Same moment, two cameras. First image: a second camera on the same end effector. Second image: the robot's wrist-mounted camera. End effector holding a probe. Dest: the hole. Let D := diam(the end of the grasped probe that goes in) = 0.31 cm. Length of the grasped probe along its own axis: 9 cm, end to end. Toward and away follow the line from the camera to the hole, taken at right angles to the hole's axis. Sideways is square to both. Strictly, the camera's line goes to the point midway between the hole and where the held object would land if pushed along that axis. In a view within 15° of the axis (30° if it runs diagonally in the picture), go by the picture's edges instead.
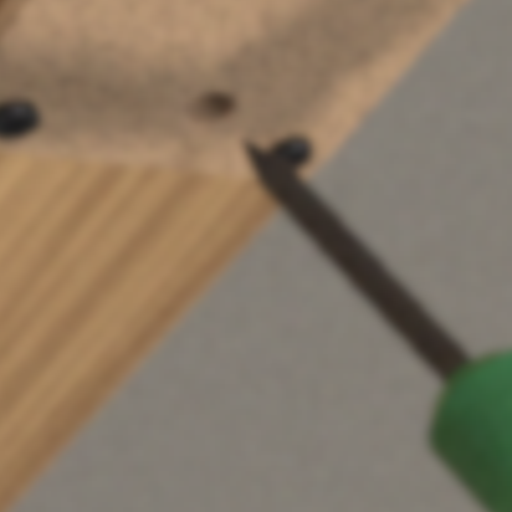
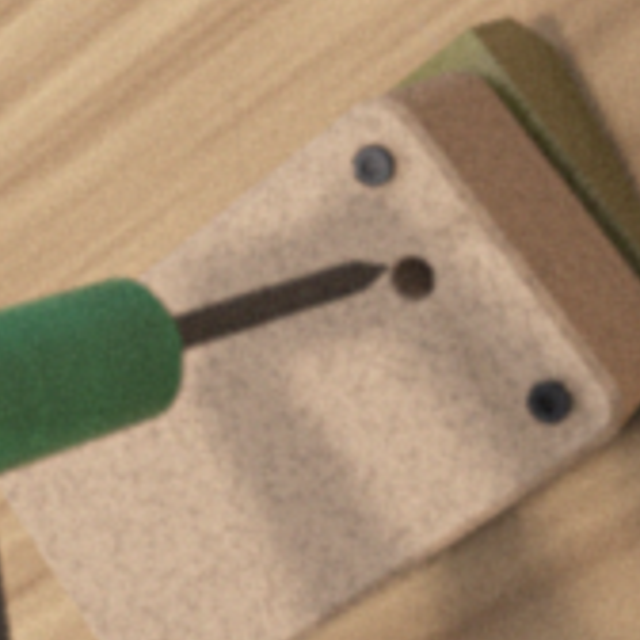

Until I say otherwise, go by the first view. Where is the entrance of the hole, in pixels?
[209, 110]

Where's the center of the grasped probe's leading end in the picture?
[243, 141]

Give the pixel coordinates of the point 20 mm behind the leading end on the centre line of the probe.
[381, 288]

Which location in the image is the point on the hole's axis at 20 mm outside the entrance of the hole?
[284, 298]

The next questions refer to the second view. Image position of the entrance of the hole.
[413, 278]

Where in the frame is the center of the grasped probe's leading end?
[387, 266]

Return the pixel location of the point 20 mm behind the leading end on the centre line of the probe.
[246, 311]

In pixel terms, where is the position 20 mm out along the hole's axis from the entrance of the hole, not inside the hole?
[338, 325]

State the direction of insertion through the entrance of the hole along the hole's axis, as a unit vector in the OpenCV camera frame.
[0.47, -0.04, 0.88]

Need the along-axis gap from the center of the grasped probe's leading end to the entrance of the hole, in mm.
3.2 mm

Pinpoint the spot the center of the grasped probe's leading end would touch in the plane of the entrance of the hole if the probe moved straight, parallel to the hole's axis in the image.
[398, 259]

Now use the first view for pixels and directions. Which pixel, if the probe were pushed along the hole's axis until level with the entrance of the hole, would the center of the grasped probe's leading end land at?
[232, 112]

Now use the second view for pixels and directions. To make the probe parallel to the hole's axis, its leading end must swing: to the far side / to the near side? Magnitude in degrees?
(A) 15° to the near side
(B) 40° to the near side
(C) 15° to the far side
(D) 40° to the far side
C

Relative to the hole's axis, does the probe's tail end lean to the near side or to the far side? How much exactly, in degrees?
Far side, 15°

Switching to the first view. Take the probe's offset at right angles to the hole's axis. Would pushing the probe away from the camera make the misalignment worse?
Yes
